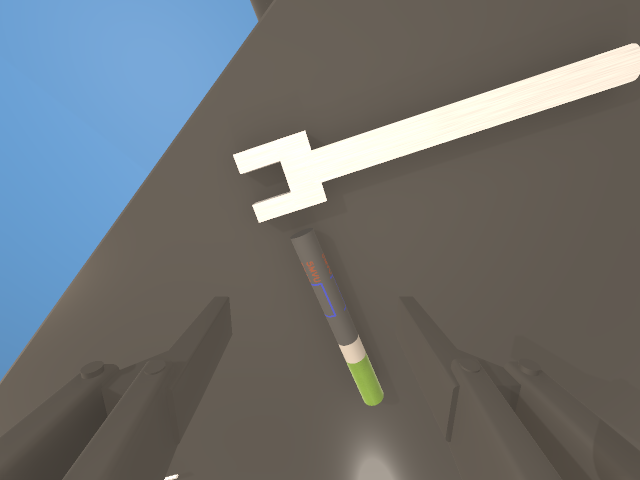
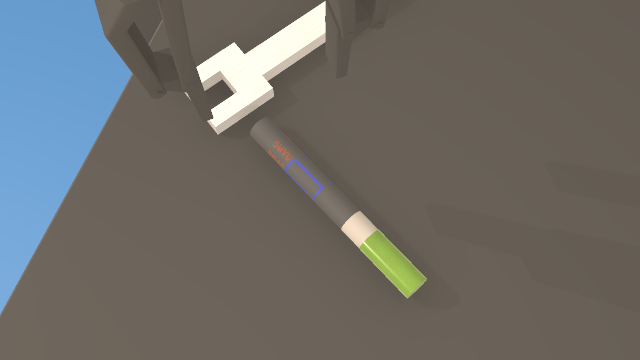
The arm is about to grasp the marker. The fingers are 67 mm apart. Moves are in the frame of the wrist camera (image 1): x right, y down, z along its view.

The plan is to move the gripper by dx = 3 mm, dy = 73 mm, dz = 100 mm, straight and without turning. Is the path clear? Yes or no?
No

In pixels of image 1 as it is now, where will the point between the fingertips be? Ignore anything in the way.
(320, 378)
